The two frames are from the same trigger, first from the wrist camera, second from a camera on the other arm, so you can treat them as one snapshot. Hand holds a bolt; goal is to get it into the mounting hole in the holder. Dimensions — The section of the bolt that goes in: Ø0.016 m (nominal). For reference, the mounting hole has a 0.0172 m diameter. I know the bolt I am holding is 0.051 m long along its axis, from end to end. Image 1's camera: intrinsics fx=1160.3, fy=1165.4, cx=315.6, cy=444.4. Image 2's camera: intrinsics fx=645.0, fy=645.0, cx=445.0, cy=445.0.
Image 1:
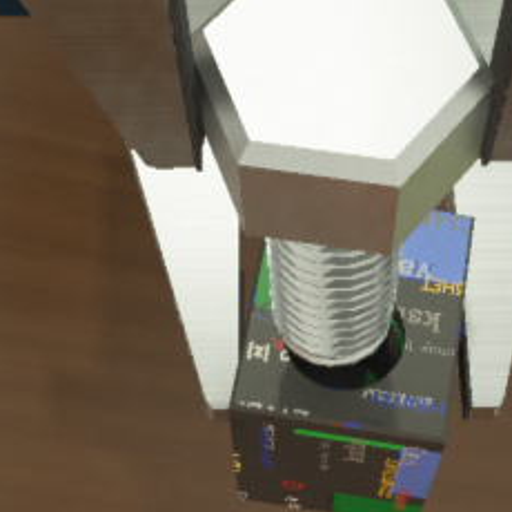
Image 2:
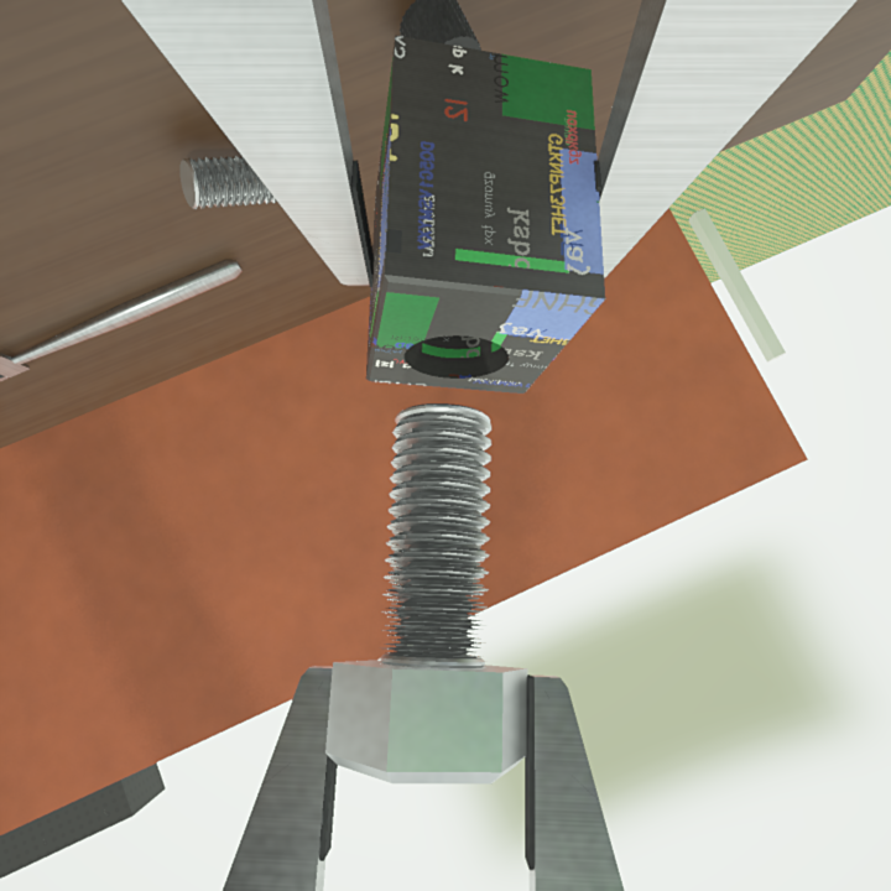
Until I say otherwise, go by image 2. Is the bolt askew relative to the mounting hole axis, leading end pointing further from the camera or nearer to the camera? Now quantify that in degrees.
Further, 0.1 degrees
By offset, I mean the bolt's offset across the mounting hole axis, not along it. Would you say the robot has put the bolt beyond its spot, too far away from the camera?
Yes
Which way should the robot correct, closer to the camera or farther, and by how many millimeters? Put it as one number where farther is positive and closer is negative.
-1.9 mm
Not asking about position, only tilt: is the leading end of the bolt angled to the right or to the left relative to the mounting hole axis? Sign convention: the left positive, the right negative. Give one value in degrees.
-1.4
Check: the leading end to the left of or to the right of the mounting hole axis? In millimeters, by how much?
Left, 2.1 mm
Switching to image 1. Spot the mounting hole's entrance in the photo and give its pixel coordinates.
[344, 333]
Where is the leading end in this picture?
[332, 313]
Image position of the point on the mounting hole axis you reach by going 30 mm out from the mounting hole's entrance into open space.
[356, 218]
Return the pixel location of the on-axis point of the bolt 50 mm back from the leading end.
[340, 59]
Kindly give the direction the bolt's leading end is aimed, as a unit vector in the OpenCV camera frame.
[0.00, 0.36, 0.93]
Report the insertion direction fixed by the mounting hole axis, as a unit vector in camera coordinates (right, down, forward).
[-0.03, 0.36, 0.93]
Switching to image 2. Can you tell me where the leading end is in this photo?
[442, 418]
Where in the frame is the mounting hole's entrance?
[456, 358]
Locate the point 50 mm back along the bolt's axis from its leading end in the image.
[429, 755]
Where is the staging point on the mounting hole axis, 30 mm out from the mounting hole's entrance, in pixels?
[454, 542]
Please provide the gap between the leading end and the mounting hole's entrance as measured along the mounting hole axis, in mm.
9.7 mm
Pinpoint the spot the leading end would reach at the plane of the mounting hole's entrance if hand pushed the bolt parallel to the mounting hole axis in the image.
[443, 363]
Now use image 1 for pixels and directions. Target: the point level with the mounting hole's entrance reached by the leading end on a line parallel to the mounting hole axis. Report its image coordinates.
[329, 346]
